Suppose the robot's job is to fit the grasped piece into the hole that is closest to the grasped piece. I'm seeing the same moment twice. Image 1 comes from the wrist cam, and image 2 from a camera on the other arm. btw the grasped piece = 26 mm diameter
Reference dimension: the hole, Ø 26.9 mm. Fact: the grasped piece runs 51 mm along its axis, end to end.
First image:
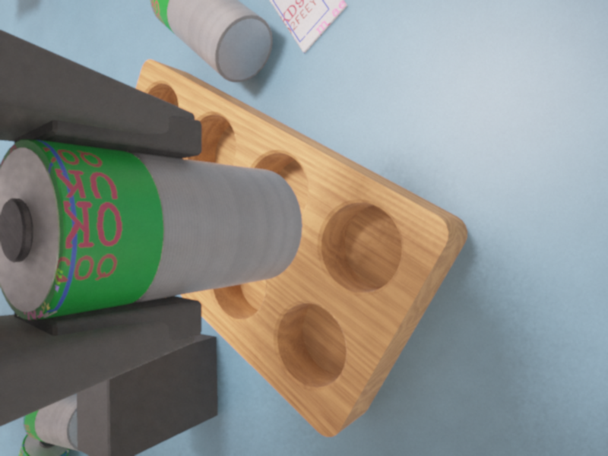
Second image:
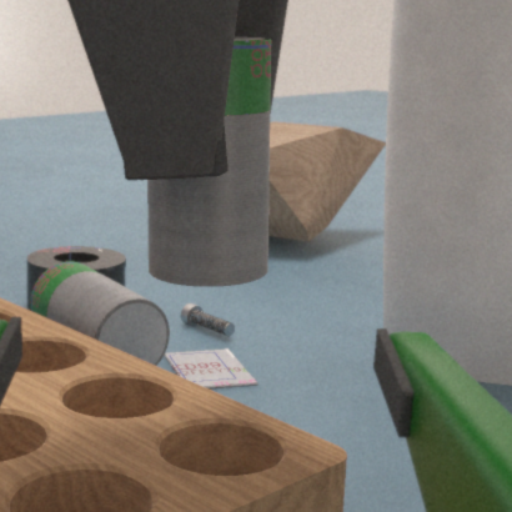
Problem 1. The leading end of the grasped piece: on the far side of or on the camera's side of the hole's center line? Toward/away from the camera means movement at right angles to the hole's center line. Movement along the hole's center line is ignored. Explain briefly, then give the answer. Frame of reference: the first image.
The first image: tip at (259, 224), hole at (357, 247)
The second image: tip at (208, 271), hole at (221, 445)
Let g be the gap along the axis, d the offset away from the first image's camera, and s the offset downward in the first image
s ≈ -7.1 mm
In the first image it looks 22.4 mm out along the axis: 0.47 g + 0.88 d + 0.05 s = 22.4
In the second image it looks 36.6 mm out along the axis: 0.91 g + 0.1 d - 0.41 s = 36.6
Solving: g = 36.3 mm, d = 6.5 mm
So: Far side
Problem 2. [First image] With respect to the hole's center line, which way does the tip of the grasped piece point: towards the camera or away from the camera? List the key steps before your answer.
If it were straight, the grasped piece would be seen about 41° from end-on
It's seen about 43° from end-on
Its rear end leans 43 - 41 = 2° away from the camera, so its tip points towards the camera
So: Towards
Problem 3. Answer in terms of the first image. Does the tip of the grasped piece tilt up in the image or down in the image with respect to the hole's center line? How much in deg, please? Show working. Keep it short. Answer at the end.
Tip at (259, 224)
50 mm back along its center line: (20, 230)
If it were straight, that would be at (24, 224)
The difference has a component of 5.3 px down in the image
At about 7.04 px/mm, that's 5.3 / 7.04 = 0.8 mm
Its rear end leans asin(0.8 / 50) = 1° that way, so its tip points up in the image
So: Up, 1°
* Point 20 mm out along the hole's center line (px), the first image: (320, 251)
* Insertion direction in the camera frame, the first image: [0.58, 0.00, 0.82]
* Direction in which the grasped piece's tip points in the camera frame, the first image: [0.60, -0.02, 0.80]
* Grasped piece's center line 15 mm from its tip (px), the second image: (208, 203)
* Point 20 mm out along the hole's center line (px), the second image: (225, 357)
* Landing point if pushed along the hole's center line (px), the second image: (202, 428)
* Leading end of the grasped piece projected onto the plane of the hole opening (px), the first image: (338, 224)
